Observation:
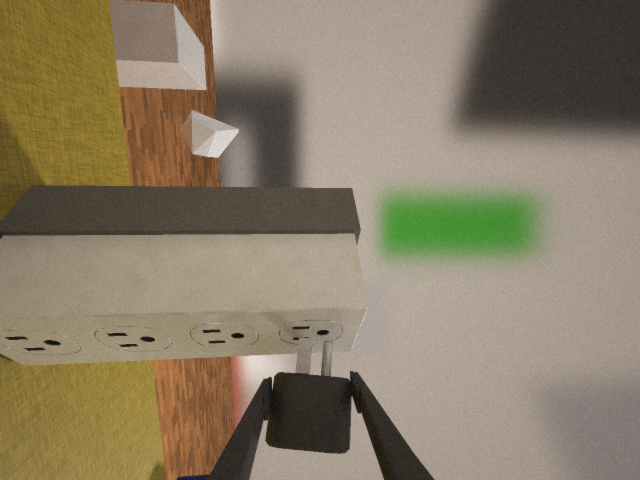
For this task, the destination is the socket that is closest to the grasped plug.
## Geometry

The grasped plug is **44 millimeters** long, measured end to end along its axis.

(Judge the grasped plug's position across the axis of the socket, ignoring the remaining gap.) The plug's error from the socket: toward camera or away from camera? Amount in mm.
Away from camera, 3.3 mm.
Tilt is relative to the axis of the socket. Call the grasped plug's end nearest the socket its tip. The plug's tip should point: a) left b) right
a
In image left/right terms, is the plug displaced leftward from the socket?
No
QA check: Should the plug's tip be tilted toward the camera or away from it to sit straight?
The tip should be tilted 12.9° away from the camera.
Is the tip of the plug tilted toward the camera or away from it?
toward
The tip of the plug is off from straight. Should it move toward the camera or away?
away
